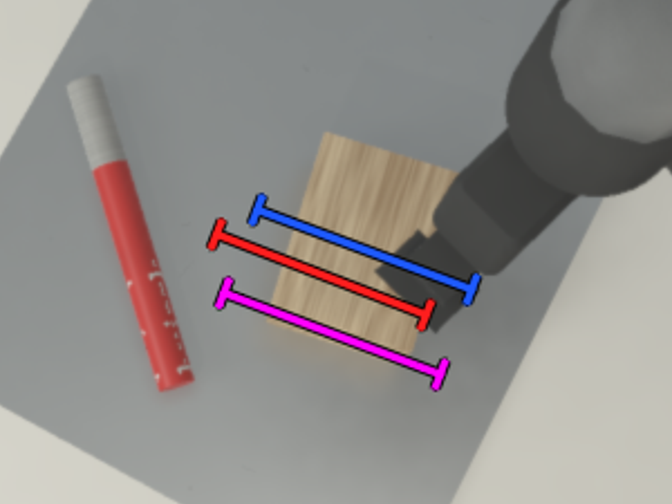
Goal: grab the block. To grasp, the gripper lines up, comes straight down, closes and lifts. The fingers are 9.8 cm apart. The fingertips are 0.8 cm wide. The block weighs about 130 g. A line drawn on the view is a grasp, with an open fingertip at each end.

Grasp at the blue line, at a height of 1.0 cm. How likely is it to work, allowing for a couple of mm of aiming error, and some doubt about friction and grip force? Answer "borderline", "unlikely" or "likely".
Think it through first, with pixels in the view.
Open fingertips: [257, 209] and [471, 289]
Way in: clear.
The fingers overlap it by 3.7 cm from their tips.
Width at the pads: 6.0 cm
Once gripped, the pads press on it head-on.
Weight: about 130 g
Center of mass: [362, 249], 0.3 cm horizontally from the middle of where it's gripped
The pads can hold that.
Answer: likely
